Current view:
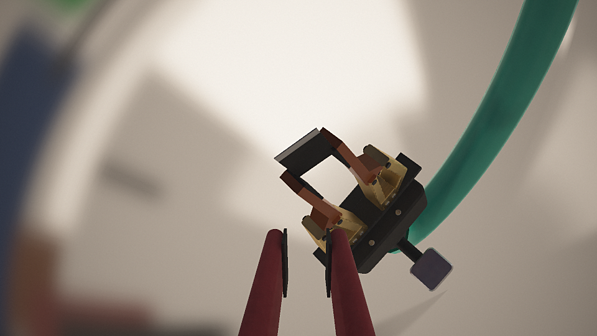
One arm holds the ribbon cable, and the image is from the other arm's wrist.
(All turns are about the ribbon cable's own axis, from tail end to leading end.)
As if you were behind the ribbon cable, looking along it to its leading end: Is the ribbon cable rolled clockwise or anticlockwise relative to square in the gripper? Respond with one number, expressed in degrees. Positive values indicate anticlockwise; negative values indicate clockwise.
17

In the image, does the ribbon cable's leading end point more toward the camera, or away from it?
Toward
